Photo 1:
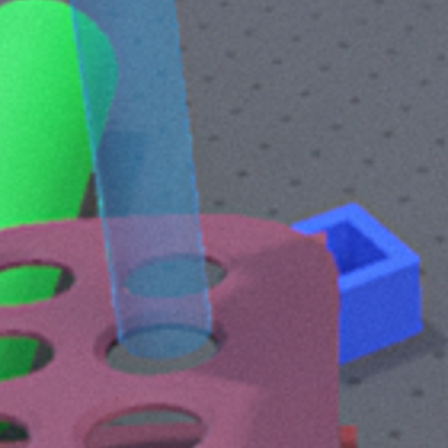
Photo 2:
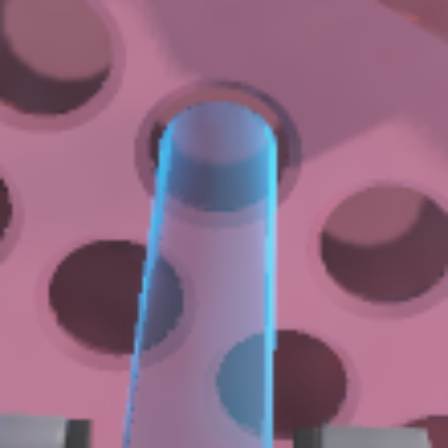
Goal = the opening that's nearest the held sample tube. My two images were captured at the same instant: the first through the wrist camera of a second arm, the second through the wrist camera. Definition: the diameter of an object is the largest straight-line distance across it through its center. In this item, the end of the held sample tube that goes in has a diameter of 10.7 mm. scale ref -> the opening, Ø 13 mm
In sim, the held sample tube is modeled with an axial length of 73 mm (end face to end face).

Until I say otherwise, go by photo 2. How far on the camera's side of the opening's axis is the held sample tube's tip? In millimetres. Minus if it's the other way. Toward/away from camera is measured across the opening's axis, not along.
0.8

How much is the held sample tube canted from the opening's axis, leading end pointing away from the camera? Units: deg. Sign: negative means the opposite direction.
0
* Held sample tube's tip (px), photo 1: (166, 338)
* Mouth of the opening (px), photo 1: (160, 342)
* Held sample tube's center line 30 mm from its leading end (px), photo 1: (134, 94)
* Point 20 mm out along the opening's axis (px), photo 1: (139, 183)
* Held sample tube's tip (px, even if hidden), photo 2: (218, 148)
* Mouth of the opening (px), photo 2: (218, 155)
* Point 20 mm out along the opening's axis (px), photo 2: (210, 264)
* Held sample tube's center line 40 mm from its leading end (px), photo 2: (201, 389)
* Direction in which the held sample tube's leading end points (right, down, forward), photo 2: [-0.03, -0.46, 0.89]
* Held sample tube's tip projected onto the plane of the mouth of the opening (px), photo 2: (218, 147)
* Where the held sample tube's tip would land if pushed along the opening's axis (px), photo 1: (166, 340)

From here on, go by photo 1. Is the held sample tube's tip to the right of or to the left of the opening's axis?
Right
